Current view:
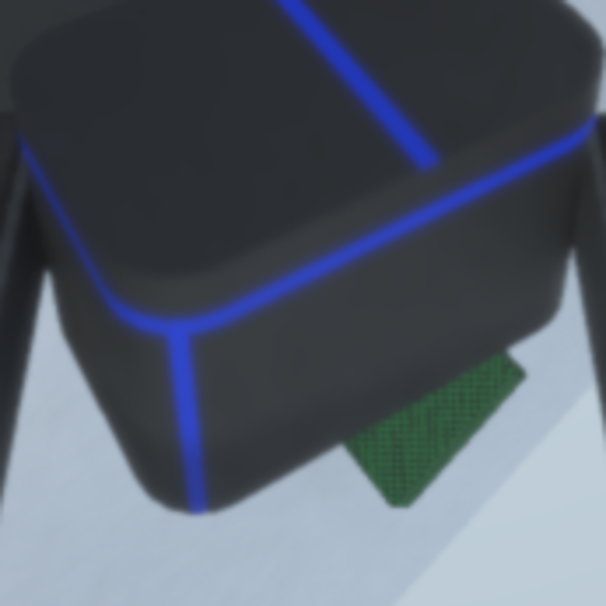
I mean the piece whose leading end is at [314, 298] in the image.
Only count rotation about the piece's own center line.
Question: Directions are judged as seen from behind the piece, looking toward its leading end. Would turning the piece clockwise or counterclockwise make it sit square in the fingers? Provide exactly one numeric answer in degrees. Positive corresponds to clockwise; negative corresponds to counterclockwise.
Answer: 31
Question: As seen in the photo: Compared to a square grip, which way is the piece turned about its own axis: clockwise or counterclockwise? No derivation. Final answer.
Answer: Counterclockwise
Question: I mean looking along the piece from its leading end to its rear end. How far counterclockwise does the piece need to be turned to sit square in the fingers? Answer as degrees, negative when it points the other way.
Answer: 31
